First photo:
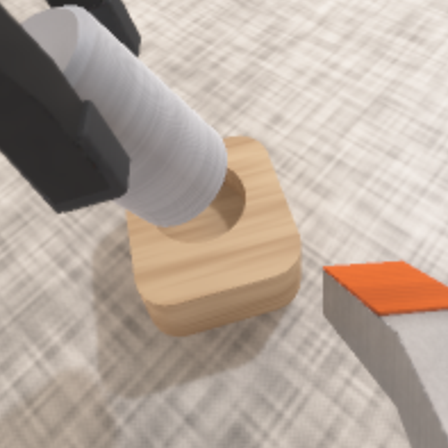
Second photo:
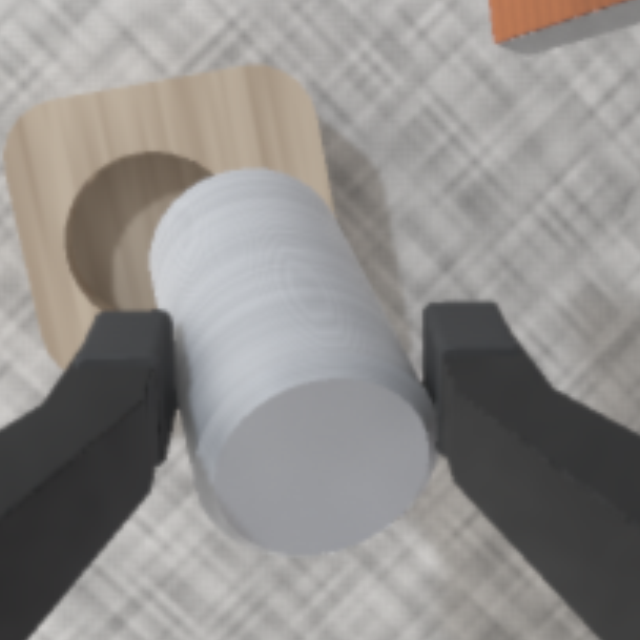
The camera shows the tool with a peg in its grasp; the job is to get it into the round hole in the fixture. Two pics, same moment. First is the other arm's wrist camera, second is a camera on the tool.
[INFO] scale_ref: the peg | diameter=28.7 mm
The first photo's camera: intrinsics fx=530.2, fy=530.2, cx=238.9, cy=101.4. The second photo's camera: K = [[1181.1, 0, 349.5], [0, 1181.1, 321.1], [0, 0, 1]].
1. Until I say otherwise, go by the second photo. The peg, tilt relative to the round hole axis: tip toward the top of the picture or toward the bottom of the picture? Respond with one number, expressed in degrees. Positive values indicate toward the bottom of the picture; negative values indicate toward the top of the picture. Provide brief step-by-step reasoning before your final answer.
Tip at (244, 251)
50 mm back along its center line: (315, 449)
If it were straight, that would be at (259, 279)
The difference has a component of 177.0 px toward the bottom of the picture
At about 8.83 px/mm, that's 177.0 / 8.83 = 20.0 mm
Its tail end leans asin(20.0 / 50) = 24° that way, so its tip points toward the top of the picture
So: -24

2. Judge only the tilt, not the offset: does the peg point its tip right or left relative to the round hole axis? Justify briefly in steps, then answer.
Tip at (244, 251)
50 mm back along its center line: (315, 449)
If it were straight, that would be at (259, 279)
The difference has a component of 58.1 px right
At about 8.93 px/mm, that's 58.1 / 8.93 = 6.5 mm
Its tail end leans asin(6.5 / 50) = 7° that way, so its tip points left
So: Left
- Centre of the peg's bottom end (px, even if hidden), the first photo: (182, 175)
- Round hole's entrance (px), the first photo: (197, 199)
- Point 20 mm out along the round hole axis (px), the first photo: (189, 161)
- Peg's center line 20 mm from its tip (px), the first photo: (136, 141)
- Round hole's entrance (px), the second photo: (155, 241)
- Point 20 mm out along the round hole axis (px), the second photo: (149, 247)
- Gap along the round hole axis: 32.7 mm
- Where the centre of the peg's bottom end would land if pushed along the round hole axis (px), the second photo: (238, 240)
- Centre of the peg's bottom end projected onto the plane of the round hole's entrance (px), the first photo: (198, 240)
